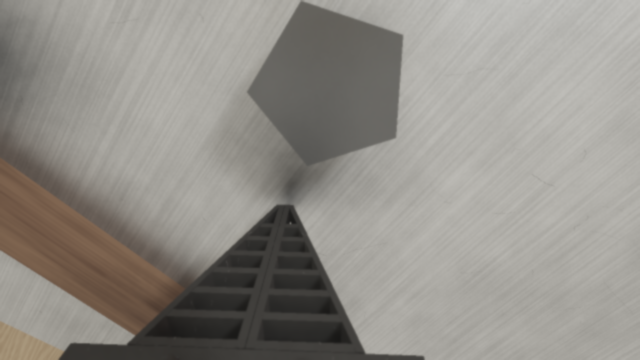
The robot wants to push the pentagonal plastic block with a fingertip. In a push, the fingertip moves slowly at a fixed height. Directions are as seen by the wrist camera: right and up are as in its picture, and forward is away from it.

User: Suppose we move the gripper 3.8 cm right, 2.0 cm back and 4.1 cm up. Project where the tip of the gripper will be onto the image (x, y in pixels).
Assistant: (372, 116)

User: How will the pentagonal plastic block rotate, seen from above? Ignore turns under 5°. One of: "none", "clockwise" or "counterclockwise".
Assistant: counterclockwise

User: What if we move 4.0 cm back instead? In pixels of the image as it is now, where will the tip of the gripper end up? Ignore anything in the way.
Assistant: (273, 221)

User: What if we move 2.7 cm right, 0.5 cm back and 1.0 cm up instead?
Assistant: (342, 190)
